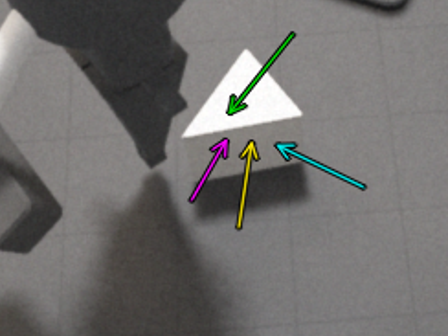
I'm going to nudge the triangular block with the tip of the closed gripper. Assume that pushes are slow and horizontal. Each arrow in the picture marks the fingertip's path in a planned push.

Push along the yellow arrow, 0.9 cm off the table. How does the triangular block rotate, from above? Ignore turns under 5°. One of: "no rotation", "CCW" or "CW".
no rotation
